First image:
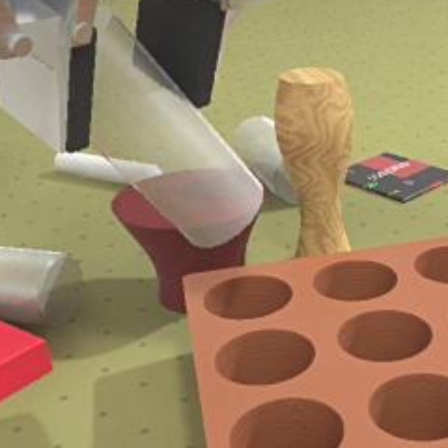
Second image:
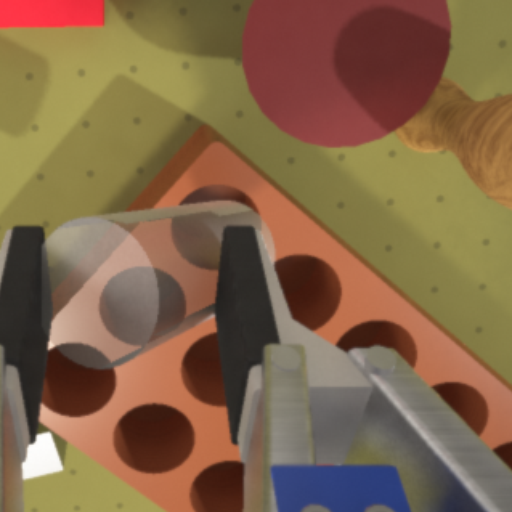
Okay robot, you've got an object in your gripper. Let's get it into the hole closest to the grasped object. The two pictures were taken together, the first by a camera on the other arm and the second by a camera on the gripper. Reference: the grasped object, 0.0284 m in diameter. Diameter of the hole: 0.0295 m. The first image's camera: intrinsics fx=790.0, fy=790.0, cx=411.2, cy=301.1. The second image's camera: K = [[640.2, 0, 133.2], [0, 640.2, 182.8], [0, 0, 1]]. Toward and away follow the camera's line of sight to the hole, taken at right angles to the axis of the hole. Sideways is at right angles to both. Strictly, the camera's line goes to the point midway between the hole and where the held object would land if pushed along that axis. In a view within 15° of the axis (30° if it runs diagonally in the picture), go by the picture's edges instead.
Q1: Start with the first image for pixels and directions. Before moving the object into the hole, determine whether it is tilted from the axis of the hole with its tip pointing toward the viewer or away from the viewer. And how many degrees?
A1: away, 13°
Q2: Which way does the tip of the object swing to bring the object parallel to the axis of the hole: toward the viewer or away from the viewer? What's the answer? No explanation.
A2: toward
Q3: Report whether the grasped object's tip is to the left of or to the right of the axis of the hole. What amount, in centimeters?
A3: left, 0.32 cm
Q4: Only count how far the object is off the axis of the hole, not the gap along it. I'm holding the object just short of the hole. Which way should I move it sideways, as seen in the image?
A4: Right.
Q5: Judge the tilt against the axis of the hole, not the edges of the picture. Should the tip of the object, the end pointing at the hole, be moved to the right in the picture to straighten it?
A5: No
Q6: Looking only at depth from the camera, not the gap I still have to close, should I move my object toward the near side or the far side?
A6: Toward the near side.
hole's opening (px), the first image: [248, 296]
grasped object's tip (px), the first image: [227, 213]
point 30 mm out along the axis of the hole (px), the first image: [237, 213]
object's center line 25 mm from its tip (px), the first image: [176, 159]
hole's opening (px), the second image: [216, 228]
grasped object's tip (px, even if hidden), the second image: [226, 250]
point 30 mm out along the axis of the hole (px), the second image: [229, 263]
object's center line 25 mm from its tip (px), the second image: [188, 262]
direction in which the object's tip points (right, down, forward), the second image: [0.50, -0.02, 0.87]
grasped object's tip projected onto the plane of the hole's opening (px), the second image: [213, 217]
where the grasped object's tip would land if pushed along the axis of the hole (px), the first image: [238, 294]
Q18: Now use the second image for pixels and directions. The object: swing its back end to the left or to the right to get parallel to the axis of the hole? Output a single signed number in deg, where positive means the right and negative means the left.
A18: +23
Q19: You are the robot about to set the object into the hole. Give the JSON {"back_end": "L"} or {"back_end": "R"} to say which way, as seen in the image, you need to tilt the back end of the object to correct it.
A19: {"back_end": "R"}
